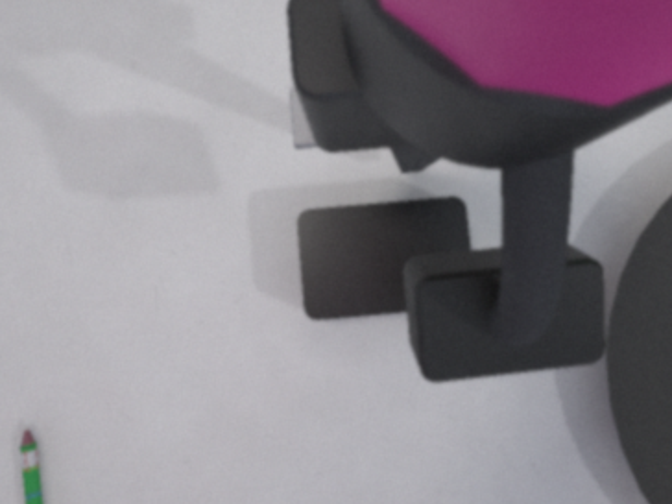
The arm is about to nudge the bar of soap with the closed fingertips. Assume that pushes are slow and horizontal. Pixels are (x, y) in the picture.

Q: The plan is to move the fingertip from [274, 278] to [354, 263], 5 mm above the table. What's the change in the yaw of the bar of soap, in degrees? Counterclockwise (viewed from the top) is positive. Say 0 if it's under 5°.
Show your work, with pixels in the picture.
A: In the picture, it goes mostly right.
The center of mass is at [384, 257].
The push's line passes through the center of mass.
Pushing right, through the center of mass, slides it with almost no turn.
Answer: 0
